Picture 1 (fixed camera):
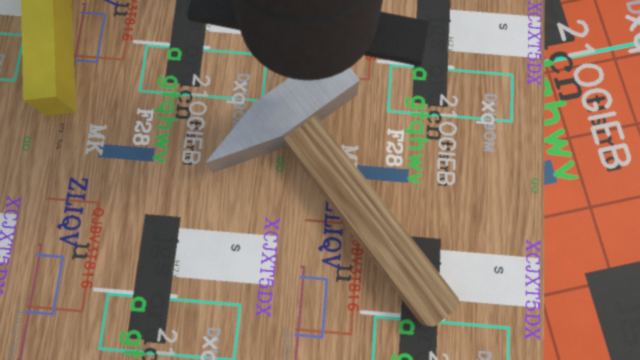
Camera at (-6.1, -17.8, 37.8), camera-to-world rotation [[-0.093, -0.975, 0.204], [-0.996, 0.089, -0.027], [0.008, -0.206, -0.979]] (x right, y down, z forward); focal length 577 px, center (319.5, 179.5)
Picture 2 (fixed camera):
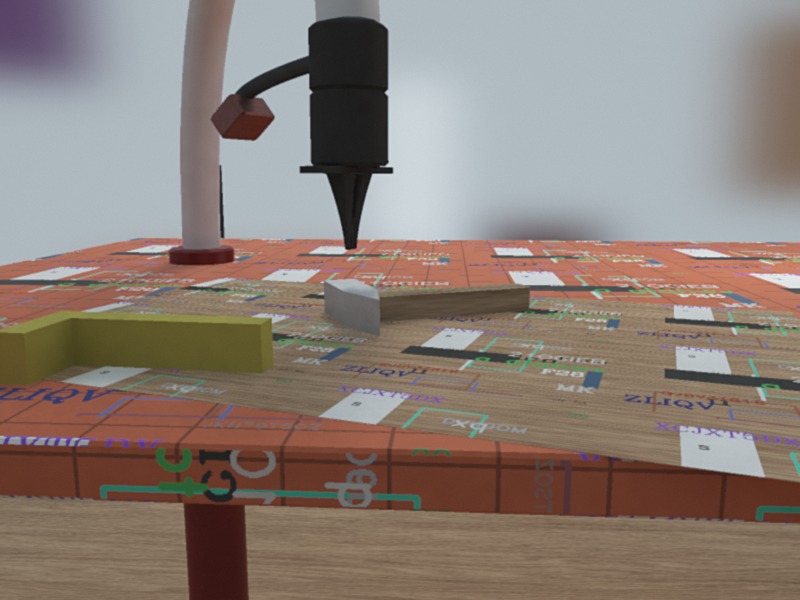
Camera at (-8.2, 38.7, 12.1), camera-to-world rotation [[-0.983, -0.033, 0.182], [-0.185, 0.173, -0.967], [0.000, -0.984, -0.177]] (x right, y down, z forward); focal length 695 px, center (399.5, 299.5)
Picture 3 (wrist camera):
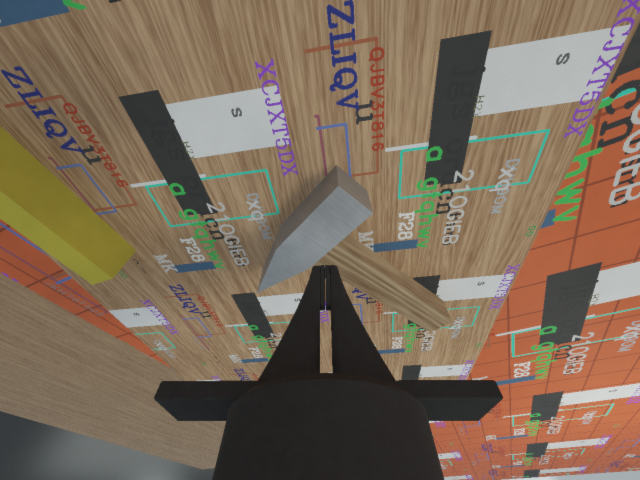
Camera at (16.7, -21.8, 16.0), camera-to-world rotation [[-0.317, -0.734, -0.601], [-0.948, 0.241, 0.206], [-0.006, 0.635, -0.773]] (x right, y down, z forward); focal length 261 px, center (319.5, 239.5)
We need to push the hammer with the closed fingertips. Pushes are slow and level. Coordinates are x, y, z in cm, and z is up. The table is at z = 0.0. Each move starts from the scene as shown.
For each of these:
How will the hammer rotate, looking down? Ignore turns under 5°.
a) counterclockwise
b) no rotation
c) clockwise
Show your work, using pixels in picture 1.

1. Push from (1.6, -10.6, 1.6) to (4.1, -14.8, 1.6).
Center of mass: (298, 118)
Path: (192, 189) to (254, 144)
Looking along the push, its line passes 0.2 cm left of the center of mass.
The fingertip meets that side 74° from head-on, so it slides along it, and the force ends up left of the center of mass.
That turns it clockwise.
Answer: c

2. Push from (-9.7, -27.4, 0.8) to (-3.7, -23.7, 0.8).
Center of mass: (298, 118)
Path: (474, 345) to (403, 253)
Looking along the push, its line passes 0.1 cm right of the center of mass.
That leaves almost no lever to turn it.
Answer: b
